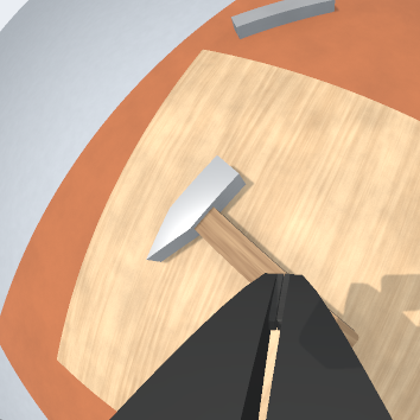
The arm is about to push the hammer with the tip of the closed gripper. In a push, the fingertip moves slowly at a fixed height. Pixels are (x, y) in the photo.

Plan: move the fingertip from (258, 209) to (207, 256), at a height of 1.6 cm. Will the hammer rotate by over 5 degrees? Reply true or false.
true
